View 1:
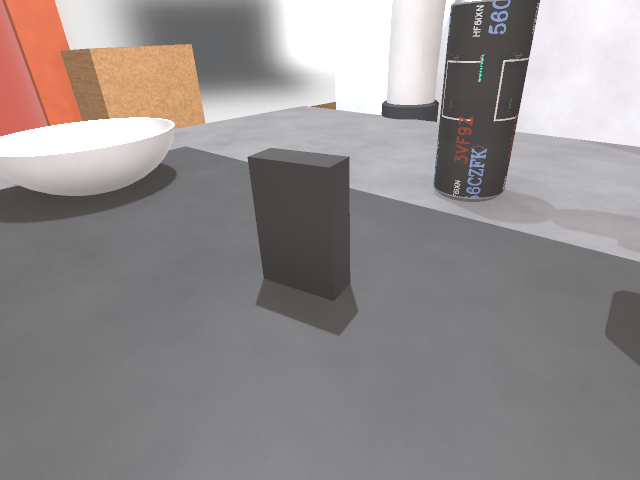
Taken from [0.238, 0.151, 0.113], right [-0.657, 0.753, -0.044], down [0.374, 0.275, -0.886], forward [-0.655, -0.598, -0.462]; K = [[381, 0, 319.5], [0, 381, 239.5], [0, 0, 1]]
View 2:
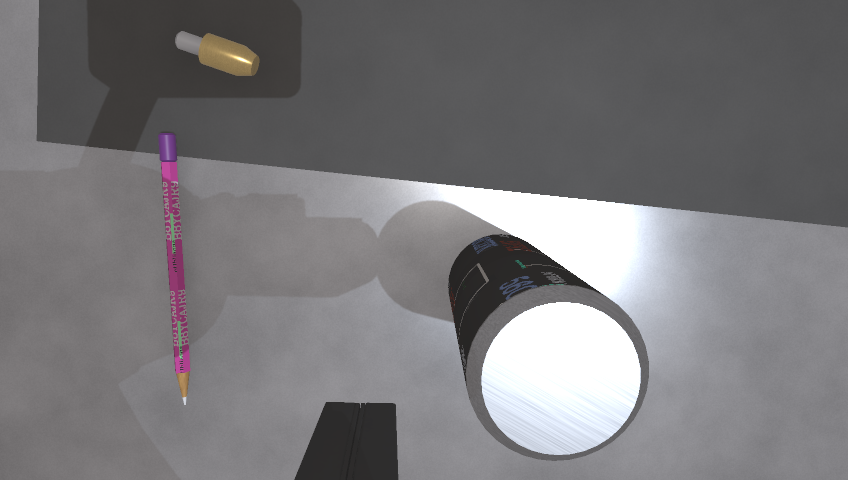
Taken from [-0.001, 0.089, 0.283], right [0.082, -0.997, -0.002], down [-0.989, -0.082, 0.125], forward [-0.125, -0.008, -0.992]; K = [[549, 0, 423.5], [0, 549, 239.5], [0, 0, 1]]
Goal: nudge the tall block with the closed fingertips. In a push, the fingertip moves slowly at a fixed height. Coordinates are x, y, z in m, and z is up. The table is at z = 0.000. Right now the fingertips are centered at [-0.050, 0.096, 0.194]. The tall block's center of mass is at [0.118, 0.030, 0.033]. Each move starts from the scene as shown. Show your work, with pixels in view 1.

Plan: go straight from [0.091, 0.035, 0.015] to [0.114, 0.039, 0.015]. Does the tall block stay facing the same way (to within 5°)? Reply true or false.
Center of mass: [302, 223]
Path: [343, 239] to [322, 257]
Looking along the push, its line passes 0.009 m left of the center of mass.
Pushing on the left turns it clockwise.
Answer: false

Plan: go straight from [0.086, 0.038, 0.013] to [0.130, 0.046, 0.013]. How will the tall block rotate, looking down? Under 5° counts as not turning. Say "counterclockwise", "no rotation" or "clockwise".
Center of mass: [302, 223]
Path: [354, 239] to [310, 280]
Looking along the push, its line passes 0.013 m left of the center of mass.
Pushing on the left turns it clockwise.
Answer: clockwise
